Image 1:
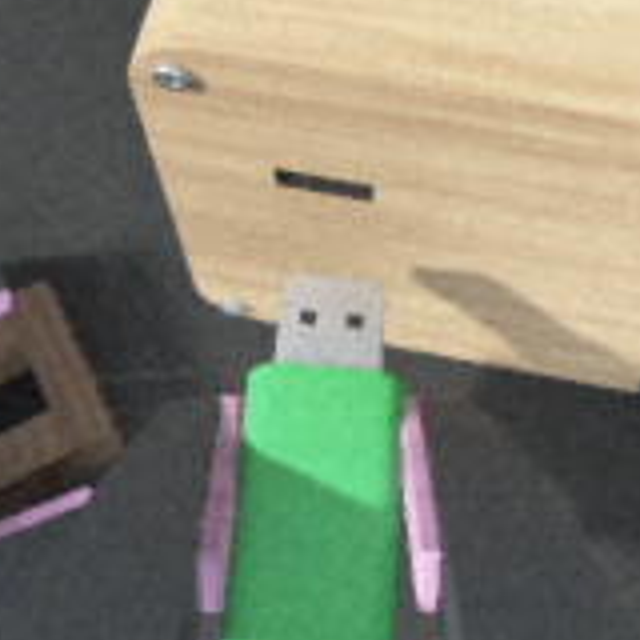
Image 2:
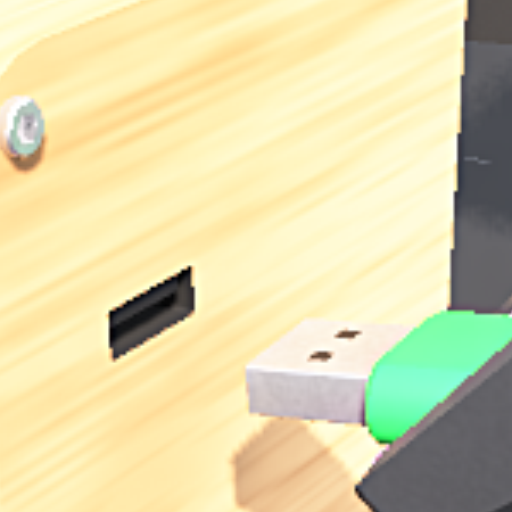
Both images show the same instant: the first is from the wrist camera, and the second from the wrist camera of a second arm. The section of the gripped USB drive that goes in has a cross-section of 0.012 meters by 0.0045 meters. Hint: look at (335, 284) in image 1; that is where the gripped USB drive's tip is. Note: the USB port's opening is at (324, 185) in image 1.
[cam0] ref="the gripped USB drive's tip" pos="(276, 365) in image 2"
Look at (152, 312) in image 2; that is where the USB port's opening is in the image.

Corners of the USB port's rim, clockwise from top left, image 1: (273, 167), (374, 185), (374, 203), (275, 185)
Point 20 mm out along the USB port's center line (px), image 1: (287, 342)
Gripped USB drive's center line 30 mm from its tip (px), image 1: (312, 538)
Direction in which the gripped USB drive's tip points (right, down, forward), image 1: [0.08, -0.83, 0.55]
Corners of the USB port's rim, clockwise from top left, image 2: (107, 311), (193, 264), (194, 313), (110, 362)
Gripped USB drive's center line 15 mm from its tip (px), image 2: (439, 379)
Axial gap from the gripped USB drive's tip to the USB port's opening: 10.7 mm
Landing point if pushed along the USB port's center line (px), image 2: (177, 338)
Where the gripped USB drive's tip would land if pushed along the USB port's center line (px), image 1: (353, 204)

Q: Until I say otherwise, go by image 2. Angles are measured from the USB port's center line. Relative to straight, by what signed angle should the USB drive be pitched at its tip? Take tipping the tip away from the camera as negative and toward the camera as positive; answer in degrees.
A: -3°

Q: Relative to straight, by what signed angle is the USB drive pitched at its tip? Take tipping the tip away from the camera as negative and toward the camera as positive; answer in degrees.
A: +3°

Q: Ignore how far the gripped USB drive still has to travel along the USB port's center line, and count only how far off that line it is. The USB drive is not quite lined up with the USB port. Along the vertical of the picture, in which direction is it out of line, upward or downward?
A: Downward

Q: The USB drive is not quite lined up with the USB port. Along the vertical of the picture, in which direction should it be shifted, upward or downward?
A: Upward

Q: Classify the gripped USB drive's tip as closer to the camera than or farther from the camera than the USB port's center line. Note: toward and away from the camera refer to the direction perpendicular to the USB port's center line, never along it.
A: Farther

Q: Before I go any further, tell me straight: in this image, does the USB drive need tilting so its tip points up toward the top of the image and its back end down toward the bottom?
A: Yes

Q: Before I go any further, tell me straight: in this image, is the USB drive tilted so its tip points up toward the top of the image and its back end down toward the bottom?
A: No

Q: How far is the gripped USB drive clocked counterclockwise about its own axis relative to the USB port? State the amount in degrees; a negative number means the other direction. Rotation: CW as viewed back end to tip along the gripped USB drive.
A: -2

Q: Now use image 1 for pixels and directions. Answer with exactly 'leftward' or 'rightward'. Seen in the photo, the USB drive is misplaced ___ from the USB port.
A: rightward

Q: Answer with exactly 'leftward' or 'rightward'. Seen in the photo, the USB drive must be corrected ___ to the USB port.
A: leftward

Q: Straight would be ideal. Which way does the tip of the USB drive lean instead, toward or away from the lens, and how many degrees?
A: Away from the lens, 7°
